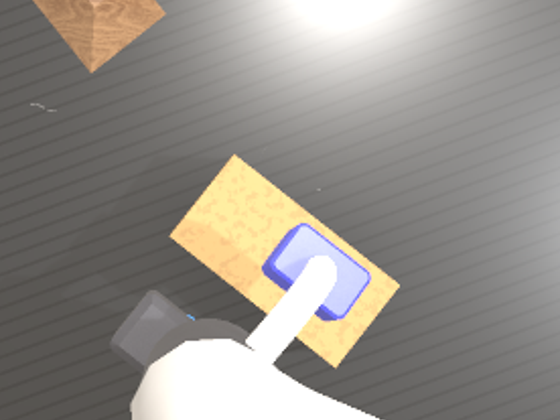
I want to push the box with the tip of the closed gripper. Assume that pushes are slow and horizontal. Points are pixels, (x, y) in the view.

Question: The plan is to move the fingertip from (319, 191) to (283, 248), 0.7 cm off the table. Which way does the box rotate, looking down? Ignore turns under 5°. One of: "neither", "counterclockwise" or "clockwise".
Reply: neither
